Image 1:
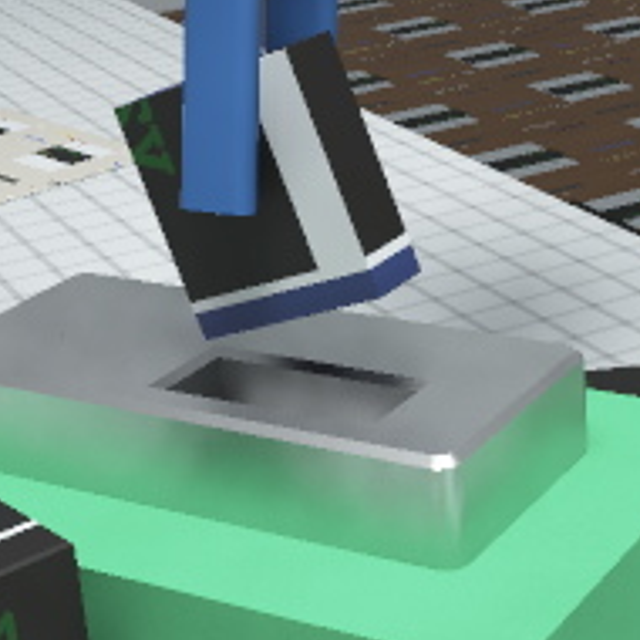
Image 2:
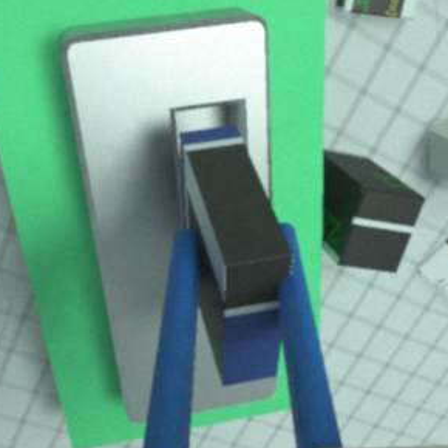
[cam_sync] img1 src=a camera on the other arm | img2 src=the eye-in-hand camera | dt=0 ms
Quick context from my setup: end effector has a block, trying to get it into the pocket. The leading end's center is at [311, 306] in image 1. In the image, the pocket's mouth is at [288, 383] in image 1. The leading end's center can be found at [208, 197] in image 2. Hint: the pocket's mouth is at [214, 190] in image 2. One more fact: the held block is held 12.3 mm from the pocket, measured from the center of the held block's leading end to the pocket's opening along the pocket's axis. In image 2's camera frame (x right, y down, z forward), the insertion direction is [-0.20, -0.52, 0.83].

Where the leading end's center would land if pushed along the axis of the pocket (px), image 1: [319, 377]
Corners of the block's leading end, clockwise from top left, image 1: [205, 340], [249, 314], [421, 271], [380, 298]

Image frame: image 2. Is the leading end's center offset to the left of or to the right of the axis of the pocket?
Left

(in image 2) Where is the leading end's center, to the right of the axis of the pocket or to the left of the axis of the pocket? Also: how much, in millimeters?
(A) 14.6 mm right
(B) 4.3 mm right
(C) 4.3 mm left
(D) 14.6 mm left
C
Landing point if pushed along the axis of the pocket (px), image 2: [197, 180]

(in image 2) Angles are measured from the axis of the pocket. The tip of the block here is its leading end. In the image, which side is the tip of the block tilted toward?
Left

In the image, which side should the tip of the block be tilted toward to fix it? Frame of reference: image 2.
Right
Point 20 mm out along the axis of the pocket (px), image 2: [233, 220]

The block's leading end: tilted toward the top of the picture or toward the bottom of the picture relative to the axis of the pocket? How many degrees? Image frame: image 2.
Up, 19 deg

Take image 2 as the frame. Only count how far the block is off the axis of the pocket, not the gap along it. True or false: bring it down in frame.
True

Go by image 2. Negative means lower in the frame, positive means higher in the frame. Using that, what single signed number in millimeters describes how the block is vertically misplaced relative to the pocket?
+2.9 mm
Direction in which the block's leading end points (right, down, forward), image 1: [0.35, 0.93, 0.14]
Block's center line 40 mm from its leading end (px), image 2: [253, 326]
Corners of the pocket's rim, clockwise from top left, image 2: [175, 113], [240, 104], [247, 258], [191, 267]

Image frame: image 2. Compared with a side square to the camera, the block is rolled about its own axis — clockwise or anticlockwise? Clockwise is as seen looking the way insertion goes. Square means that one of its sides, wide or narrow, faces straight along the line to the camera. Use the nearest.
Clockwise
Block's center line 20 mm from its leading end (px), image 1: [266, 190]
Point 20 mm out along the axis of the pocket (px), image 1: [275, 267]

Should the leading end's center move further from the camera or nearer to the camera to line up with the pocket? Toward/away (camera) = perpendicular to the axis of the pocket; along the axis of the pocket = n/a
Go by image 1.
Nearer

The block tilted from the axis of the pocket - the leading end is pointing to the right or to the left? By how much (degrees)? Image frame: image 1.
Right, 15 deg

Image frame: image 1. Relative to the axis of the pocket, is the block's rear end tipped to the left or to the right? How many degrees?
Left, 15 deg
